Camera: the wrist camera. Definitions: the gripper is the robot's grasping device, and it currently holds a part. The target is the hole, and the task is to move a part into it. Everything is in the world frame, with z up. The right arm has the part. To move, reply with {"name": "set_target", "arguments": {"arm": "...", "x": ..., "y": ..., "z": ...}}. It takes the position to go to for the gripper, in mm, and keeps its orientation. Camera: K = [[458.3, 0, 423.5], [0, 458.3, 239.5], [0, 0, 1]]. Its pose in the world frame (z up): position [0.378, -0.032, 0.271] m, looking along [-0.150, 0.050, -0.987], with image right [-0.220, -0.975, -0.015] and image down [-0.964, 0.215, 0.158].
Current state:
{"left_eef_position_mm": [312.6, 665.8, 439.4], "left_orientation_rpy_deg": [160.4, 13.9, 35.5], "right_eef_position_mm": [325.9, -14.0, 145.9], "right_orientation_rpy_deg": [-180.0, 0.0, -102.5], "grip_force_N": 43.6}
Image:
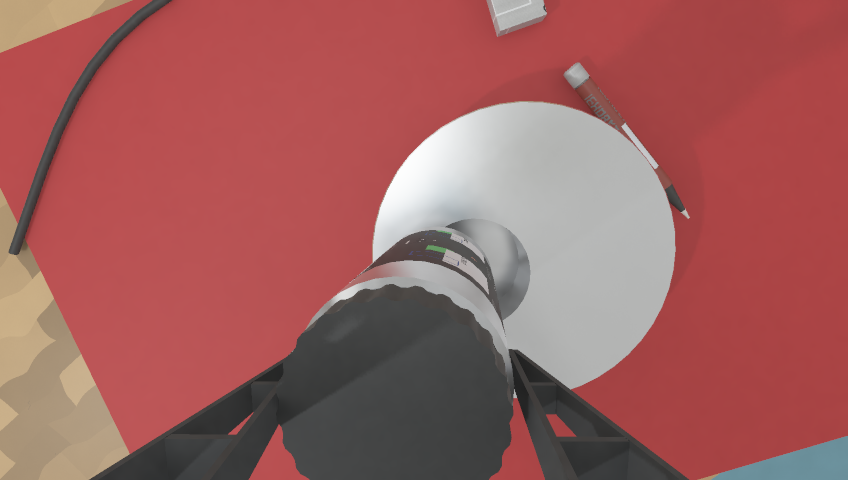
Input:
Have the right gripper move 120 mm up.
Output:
{"name": "set_target", "arguments": {"arm": "right", "x": 325.9, "y": -14.0, "z": 265.9}}

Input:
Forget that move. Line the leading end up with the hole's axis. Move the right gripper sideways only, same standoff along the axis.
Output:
{"name": "set_target", "arguments": {"arm": "right", "x": 322.2, "y": -33.4, "z": 145.9}}
